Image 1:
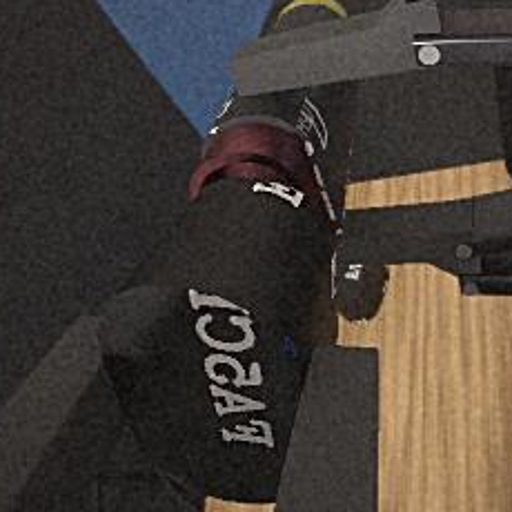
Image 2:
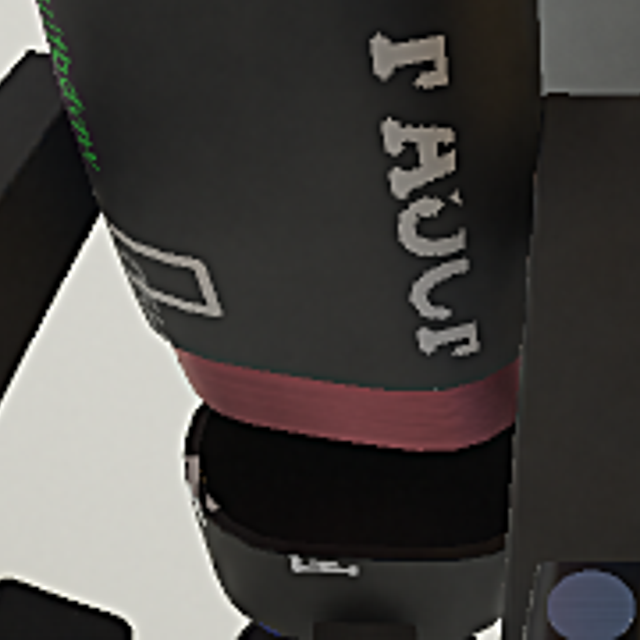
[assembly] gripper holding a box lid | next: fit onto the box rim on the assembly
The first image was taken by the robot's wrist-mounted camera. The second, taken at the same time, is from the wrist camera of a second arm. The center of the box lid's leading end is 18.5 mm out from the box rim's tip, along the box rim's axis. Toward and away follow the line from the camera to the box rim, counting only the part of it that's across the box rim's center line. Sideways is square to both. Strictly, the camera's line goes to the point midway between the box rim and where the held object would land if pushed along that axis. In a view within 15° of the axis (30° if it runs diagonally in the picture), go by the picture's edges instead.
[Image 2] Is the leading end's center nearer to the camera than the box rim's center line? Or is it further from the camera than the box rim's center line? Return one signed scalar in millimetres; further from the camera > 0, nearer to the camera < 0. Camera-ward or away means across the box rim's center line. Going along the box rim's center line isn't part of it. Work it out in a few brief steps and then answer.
Image 2: leading end at (368, 459), box rim at (356, 353)
Image 1: leading end at (261, 286), box rim at (261, 233)
Let g be the gap along the axis, d the offset away from image 2's camera, and s the offset to the right in image 2
s ≈ -2.4 mm
In image 2 it looks 14.6 mm out along the axis: 0.65 g - 0.76 d - 0.01 s = 14.6
In image 1 it looks 2.9 mm across the axis (right is positive): -0.99 d + 0.14 s = 2.9
Solving: g = 18.6 mm, d = -3.3 mm
=> -3.3
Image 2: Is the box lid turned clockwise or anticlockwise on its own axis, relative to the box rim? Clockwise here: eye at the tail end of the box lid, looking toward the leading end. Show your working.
Across its leading end, its midline runs from (184, 443) to (550, 458)
Matched to the box rim, that would run from (193, 410) to (552, 493)
So it's rolled about 14° clockwise
=> clockwise
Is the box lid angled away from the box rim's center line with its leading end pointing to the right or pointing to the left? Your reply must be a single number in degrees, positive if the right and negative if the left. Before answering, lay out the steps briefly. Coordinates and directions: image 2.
Leading end at (368, 459)
30 mm back along its center line: (367, 548)
If it were straight, that would be at (403, 555)
The difference has a component of 31.5 px to the left
At about 6.51 px/mm, that's 31.5 / 6.51 = 4.8 mm
Its tail end leans asin(4.8 / 30) = 9° that way, so its leading end points to the right
=> 9
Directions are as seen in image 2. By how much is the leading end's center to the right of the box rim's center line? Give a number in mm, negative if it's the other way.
-2.4
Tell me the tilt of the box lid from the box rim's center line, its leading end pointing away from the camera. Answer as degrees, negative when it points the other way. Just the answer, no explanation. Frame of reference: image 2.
-5
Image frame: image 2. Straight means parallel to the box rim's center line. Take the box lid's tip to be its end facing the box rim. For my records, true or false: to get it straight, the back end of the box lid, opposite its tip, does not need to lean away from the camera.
True
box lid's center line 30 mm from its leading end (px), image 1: (215, 393)
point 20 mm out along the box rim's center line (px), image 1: (242, 297)
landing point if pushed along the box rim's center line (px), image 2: (341, 377)
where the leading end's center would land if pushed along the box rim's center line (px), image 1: (276, 228)
